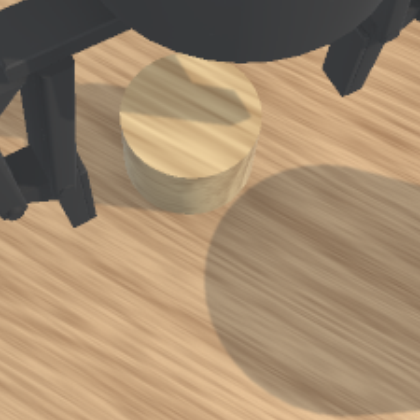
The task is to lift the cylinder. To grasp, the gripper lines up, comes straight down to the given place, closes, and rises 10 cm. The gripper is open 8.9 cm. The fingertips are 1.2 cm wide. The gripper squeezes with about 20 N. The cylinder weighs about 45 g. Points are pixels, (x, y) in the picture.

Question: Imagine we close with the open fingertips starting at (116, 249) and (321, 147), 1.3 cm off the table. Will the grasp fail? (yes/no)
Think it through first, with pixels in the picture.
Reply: Way in: clear.
The fingers overlap it by 2.2 cm from their tips.
They meet a corner or a slope.
That's too steep for friction to hold.
Answer: yes
